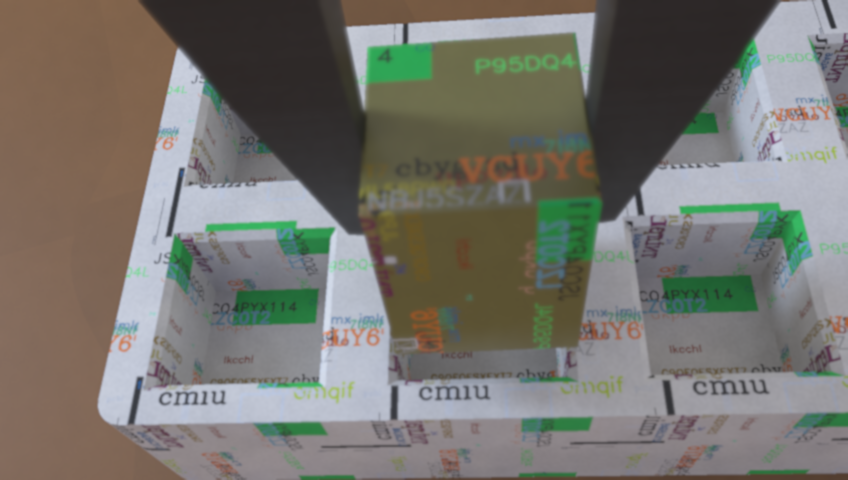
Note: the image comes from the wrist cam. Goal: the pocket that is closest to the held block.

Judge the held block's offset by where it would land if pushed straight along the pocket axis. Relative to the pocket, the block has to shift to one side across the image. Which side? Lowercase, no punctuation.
left
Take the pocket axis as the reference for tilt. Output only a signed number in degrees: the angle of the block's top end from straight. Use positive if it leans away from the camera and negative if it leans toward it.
2
